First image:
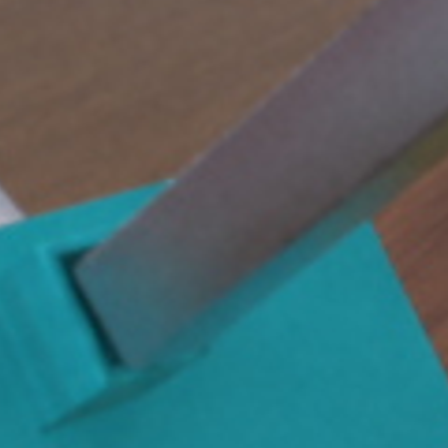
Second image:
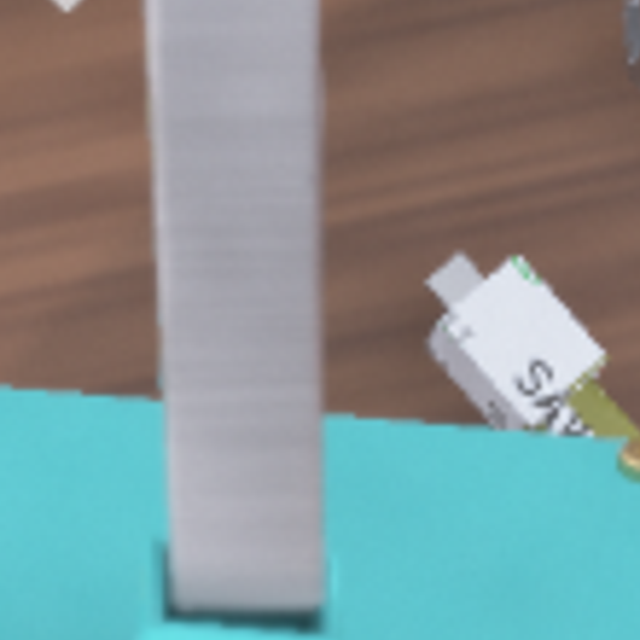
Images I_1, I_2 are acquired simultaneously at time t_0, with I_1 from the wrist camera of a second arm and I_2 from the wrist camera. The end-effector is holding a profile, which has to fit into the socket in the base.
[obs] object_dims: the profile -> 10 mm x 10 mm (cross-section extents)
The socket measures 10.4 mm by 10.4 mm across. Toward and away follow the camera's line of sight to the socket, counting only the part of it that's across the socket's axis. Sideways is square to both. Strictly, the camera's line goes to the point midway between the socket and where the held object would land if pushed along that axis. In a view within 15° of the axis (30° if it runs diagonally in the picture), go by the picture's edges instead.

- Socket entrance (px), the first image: [127, 298]
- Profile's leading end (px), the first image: [139, 308]
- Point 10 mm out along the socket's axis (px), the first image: [198, 246]
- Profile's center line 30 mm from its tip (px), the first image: [387, 102]
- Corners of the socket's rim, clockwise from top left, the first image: [54, 255], [144, 229], [197, 339], [109, 369]
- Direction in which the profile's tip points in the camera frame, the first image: [-0.58, 0.43, 0.68]
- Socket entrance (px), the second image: [242, 589]
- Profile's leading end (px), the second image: [247, 565]
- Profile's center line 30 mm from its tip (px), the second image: [236, 145]
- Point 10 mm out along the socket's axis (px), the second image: [256, 453]
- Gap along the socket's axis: 0.001 m
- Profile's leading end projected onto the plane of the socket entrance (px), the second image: [245, 579]
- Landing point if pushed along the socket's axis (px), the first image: [132, 313]

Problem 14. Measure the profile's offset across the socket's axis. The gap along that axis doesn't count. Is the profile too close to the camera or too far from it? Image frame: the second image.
Too far

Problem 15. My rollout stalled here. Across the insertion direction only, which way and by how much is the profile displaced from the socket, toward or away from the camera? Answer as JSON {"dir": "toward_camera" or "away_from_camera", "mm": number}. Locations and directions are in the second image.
{"dir": "away_from_camera", "mm": 1}

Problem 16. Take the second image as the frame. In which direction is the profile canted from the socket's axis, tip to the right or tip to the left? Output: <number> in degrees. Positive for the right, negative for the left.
6

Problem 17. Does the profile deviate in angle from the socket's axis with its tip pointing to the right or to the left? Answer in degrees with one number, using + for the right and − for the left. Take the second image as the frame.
6

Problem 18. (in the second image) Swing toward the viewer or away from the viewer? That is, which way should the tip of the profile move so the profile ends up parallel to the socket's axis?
Toward

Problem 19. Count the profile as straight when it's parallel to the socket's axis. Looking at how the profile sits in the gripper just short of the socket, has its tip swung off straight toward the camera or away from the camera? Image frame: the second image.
Its tip has swung 5° away from the camera.

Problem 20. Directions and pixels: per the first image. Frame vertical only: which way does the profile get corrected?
Toward the top

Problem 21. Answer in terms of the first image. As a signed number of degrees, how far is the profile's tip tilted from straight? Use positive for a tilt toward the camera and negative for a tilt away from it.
+8°

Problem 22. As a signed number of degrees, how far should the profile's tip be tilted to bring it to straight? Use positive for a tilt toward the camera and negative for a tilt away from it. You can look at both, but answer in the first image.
-8°
